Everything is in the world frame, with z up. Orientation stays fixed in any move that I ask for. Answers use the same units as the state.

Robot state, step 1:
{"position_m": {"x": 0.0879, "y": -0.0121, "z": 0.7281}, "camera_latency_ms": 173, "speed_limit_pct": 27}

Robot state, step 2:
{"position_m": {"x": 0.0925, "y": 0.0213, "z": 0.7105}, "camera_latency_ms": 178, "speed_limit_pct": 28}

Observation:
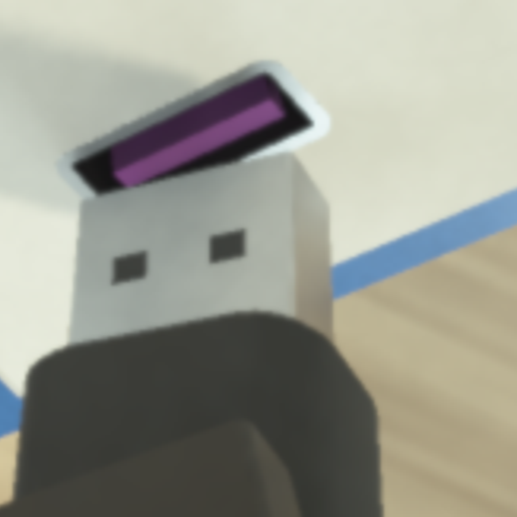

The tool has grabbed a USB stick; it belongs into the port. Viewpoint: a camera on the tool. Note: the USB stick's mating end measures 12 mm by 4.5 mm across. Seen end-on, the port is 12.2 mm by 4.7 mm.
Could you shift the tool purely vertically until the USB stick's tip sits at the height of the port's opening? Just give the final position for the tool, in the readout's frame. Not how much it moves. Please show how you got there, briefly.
Now at {"x": 0.0925, "y": 0.0213, "z": 0.7105}
Move by {"x": 0.0000, "y": 0.0000, "z": -0.0024}
x: 0.0925 + 0.0000 = 0.0925
y: 0.0213 + 0.0000 = 0.0213
z: 0.7105 - 0.0024 = 0.7081
Answer: {"x": 0.0925, "y": 0.0213, "z": 0.7081}
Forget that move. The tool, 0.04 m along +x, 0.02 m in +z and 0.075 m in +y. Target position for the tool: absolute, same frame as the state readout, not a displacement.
{"x": 0.1325, "y": 0.0963, "z": 0.7305}
